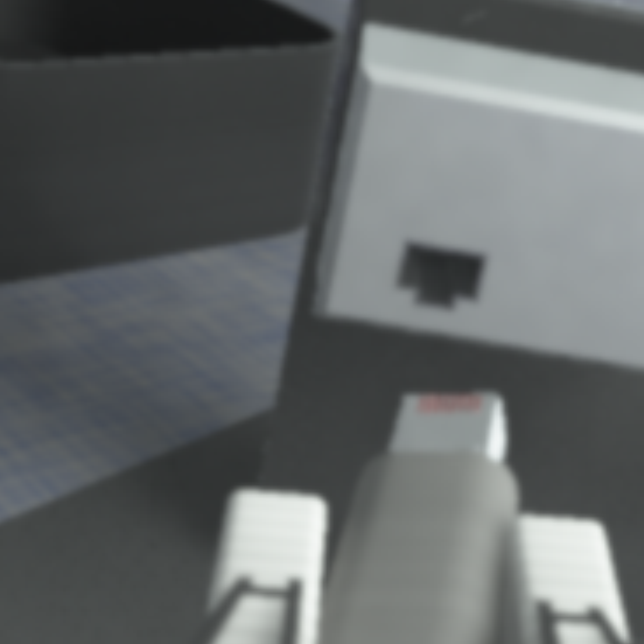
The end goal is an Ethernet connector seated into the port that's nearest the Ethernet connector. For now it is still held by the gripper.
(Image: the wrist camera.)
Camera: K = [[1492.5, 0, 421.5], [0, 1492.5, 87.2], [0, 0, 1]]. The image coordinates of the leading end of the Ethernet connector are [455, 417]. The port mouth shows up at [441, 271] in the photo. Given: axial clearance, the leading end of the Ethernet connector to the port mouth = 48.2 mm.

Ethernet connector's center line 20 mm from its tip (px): [432, 517]
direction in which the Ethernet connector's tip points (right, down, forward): [0.15, -0.36, 0.92]
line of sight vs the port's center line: 23.8 deg
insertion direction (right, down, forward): [-0.02, -0.29, 0.96]
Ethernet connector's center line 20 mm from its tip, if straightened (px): [461, 507]
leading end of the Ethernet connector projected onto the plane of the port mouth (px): [443, 261]

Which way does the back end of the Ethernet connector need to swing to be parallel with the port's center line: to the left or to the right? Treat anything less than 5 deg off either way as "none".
right

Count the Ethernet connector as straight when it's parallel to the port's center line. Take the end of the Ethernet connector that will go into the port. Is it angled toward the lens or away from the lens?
Toward the lens

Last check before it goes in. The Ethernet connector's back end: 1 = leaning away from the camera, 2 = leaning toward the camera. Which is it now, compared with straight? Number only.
1

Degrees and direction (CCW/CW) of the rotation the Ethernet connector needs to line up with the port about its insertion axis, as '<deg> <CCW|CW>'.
17.9 CW
